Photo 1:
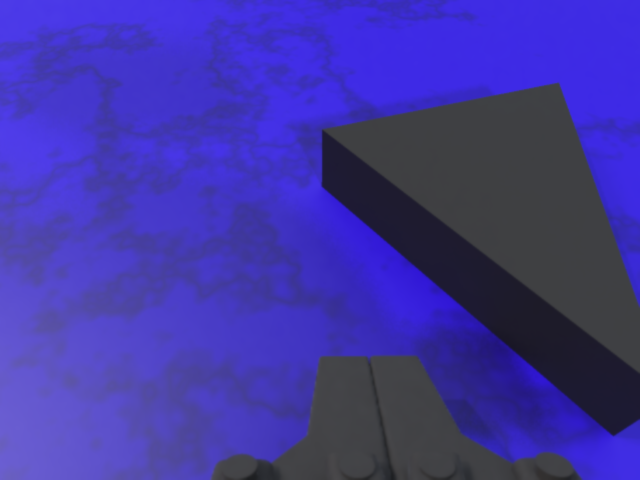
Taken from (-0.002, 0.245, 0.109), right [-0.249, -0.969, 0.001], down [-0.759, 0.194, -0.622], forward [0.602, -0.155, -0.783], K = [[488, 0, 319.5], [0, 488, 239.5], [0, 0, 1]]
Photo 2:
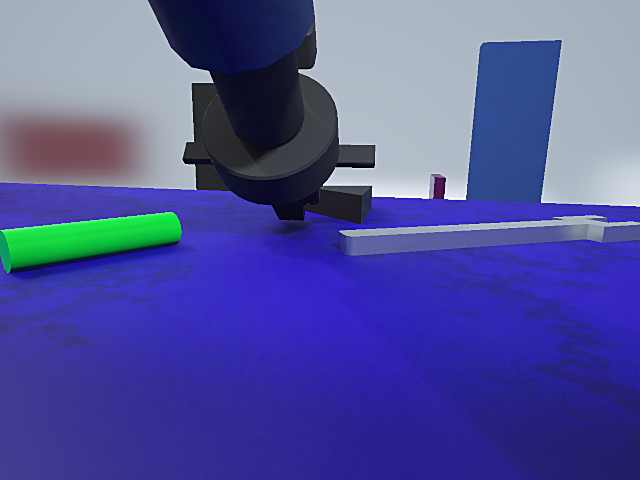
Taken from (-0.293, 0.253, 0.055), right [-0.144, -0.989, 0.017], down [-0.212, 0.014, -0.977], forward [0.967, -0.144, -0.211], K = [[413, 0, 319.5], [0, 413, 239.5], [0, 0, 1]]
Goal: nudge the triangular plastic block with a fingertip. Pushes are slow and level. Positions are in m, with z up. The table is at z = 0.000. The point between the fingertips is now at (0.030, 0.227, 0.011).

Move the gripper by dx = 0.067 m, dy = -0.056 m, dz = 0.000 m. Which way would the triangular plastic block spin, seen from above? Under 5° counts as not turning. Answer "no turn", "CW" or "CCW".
CW

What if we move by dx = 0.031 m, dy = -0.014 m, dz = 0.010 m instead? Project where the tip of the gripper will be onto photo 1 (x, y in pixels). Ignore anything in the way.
(389, 242)

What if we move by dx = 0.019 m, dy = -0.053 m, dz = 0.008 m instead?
(563, 256)
